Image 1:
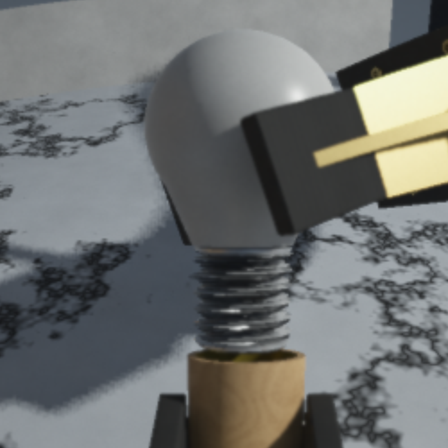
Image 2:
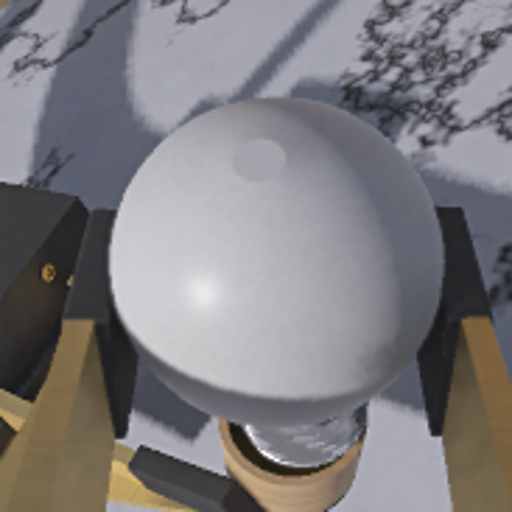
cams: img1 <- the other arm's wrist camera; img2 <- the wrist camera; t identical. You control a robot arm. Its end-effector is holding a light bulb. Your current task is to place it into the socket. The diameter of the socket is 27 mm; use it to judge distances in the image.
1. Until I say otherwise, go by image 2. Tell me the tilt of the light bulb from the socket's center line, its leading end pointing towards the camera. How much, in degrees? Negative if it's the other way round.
2

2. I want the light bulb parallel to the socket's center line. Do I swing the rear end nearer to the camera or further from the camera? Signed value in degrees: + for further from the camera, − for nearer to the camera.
-2

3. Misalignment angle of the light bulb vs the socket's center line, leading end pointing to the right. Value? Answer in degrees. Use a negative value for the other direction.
6

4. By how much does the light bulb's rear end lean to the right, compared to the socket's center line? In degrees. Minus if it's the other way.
-6

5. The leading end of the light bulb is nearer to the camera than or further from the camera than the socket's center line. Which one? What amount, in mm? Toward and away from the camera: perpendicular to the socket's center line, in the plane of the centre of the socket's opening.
nearer, 0.1 mm
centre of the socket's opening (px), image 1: [246, 354]
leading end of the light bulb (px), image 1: [242, 342]
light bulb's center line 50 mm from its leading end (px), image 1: [242, 150]
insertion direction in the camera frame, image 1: [0.00, 0.99, 0.10]
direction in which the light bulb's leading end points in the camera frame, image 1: [0.00, 0.98, 0.21]
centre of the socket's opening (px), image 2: [292, 414]
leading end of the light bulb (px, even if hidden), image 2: [304, 410]
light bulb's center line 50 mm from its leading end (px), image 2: [281, 284]
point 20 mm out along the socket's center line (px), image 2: [294, 377]
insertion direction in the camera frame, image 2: [-0.01, 0.64, 0.77]
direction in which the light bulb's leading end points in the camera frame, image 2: [0.09, 0.67, 0.74]
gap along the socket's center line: 2.8 mm
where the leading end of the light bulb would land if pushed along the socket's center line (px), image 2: [304, 415]
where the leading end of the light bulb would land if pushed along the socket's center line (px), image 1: [242, 353]
